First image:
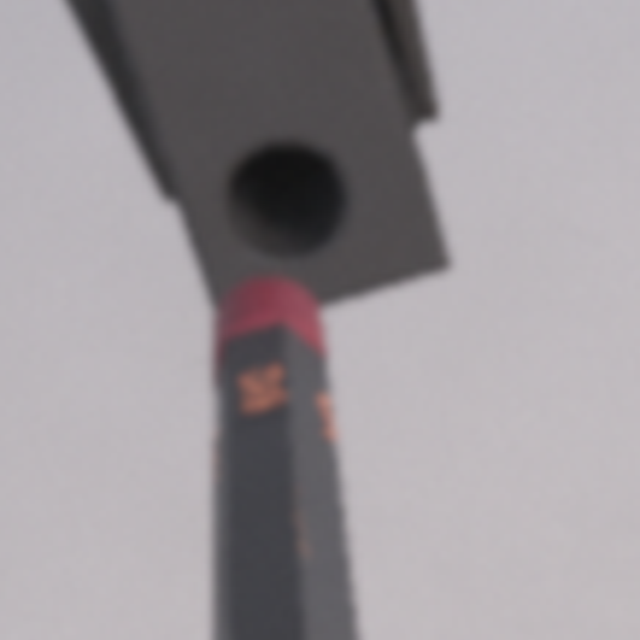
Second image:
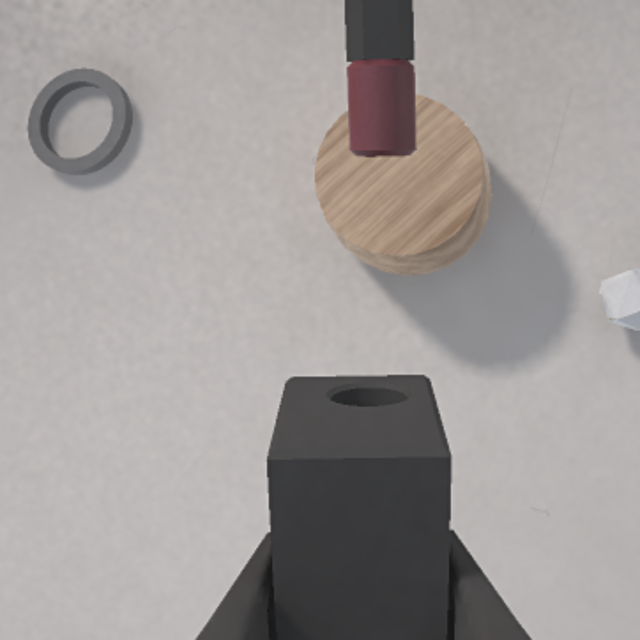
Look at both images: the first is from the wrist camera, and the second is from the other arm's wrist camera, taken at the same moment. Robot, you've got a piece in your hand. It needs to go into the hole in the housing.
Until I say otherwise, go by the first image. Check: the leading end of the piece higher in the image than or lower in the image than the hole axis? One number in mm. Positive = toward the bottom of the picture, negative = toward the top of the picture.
3.1
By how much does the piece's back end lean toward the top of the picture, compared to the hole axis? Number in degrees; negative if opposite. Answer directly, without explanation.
0
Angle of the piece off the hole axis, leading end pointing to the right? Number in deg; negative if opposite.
0
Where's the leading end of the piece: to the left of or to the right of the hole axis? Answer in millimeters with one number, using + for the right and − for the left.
-2.1
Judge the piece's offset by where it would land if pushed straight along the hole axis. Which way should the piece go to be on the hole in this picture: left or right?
right
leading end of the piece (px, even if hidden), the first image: (267, 330)
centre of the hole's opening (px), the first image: (285, 203)
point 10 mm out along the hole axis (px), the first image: (286, 226)
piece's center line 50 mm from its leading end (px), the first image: (277, 504)
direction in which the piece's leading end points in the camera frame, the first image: [0.02, -0.38, 0.93]
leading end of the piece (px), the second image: (383, 155)
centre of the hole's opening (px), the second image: (368, 393)
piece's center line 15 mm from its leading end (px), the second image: (380, 60)
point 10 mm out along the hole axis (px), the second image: (368, 333)
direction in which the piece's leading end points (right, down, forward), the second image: [0.03, 0.93, 0.37]
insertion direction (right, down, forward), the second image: [0.03, 0.93, 0.37]
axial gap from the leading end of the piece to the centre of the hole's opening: 38.0 mm
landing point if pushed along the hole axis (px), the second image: (386, 389)
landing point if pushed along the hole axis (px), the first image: (264, 232)
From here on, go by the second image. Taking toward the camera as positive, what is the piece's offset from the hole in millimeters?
-2.3 mm
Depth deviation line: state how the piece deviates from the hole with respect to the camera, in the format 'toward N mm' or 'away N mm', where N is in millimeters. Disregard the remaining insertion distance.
away 2.3 mm
